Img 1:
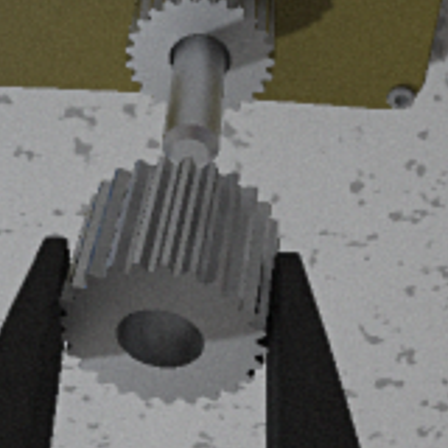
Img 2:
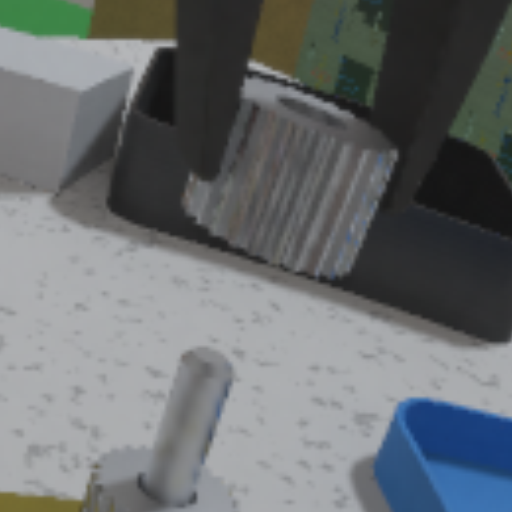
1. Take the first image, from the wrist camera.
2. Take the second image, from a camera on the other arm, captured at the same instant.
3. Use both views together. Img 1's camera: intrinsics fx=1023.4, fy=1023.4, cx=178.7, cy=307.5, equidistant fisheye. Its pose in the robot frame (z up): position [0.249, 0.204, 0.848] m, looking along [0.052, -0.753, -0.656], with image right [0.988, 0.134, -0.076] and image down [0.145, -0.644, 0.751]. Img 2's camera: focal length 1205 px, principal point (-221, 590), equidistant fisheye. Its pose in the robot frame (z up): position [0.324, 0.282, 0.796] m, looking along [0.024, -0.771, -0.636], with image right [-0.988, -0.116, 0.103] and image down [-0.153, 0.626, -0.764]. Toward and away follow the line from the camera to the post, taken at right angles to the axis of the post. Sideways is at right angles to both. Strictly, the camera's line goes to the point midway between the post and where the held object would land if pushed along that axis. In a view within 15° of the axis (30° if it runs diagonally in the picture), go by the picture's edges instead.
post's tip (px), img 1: (189, 153)
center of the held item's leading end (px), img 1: (182, 231)
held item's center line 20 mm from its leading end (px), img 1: (163, 324)
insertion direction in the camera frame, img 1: [0.08, -0.75, 0.66]
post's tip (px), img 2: (211, 355)
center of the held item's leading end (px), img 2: (266, 232)
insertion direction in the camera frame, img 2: [-0.10, 0.76, 0.64]
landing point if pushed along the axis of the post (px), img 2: (220, 377)
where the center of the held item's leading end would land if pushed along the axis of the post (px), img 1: (194, 118)
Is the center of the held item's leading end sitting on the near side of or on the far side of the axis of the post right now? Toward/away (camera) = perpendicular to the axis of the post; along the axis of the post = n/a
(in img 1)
near side
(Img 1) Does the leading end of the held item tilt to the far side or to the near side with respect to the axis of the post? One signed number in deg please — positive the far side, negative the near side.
0.6
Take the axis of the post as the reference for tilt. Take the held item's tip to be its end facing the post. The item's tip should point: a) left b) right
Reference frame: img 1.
a
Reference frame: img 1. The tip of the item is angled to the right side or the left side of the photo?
It is angled to the right side.
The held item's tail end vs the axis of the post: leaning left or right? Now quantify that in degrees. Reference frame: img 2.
right, 4.1°
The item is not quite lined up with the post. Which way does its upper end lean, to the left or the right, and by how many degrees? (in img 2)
To the right, 4.1°
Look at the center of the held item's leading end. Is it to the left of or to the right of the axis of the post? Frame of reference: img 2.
right
